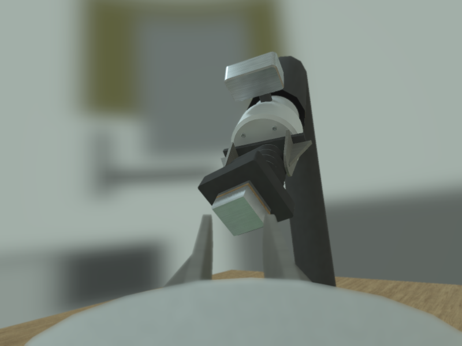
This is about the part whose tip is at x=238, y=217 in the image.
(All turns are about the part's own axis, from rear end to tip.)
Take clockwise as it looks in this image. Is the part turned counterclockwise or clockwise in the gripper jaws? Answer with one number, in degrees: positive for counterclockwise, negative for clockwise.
16
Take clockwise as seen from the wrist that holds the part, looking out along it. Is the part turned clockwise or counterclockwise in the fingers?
clockwise
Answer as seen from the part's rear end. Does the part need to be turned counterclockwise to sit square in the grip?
yes
